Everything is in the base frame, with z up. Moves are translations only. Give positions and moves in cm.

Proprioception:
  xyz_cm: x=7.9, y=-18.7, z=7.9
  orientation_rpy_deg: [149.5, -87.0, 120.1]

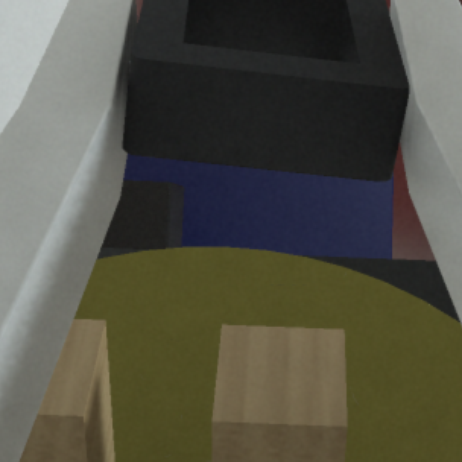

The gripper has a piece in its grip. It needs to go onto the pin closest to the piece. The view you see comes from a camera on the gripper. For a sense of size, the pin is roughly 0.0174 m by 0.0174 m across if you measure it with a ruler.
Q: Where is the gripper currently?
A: x=7.9, y=-18.7, z=7.9
